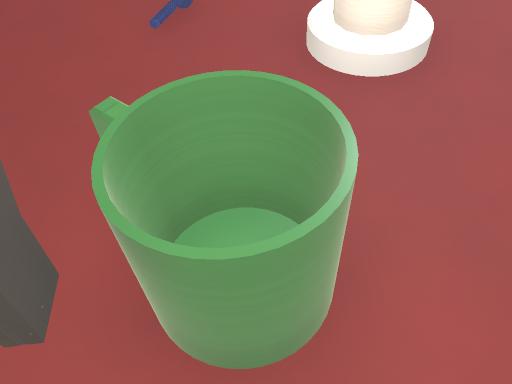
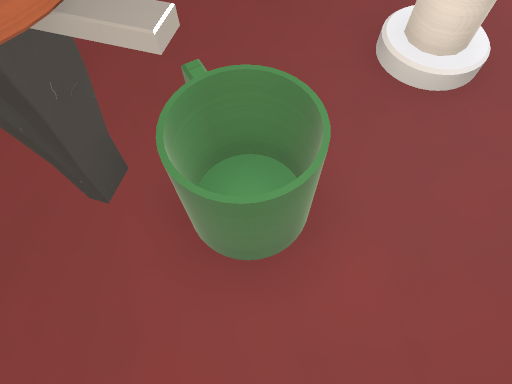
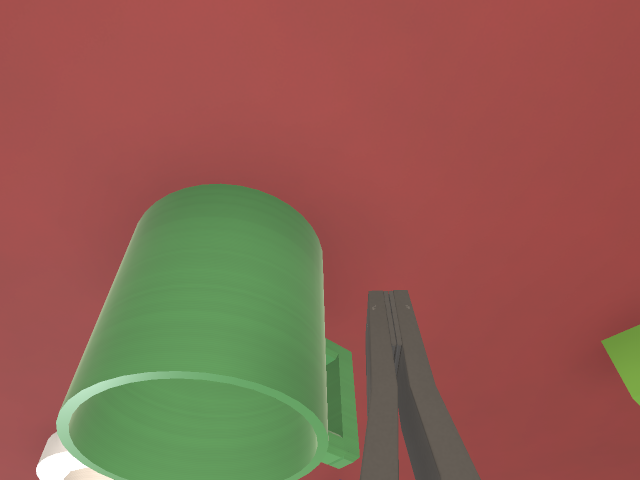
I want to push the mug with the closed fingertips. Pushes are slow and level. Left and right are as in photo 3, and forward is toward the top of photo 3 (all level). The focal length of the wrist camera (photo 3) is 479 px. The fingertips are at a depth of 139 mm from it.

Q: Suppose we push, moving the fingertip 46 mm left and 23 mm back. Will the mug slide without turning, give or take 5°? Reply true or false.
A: false

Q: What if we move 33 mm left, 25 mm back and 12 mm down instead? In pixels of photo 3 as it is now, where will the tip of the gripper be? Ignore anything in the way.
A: (279, 336)

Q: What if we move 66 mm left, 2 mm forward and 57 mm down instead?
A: (192, 195)
